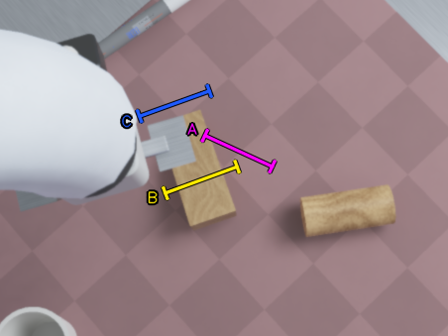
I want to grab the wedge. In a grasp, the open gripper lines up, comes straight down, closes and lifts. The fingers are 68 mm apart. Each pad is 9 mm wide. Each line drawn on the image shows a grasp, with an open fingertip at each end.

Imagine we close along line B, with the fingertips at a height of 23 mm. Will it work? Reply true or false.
true
